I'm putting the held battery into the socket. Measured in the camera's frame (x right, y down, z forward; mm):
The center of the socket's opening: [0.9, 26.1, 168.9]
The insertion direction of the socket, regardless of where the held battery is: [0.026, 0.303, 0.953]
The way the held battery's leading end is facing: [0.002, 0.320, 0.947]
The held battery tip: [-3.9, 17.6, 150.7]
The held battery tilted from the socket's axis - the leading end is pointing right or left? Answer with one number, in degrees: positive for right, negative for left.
-1
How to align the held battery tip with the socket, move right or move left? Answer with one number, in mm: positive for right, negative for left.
4.3
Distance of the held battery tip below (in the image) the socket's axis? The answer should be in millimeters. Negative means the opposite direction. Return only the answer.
-2.6
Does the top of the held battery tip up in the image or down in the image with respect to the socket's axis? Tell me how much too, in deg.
1 deg up
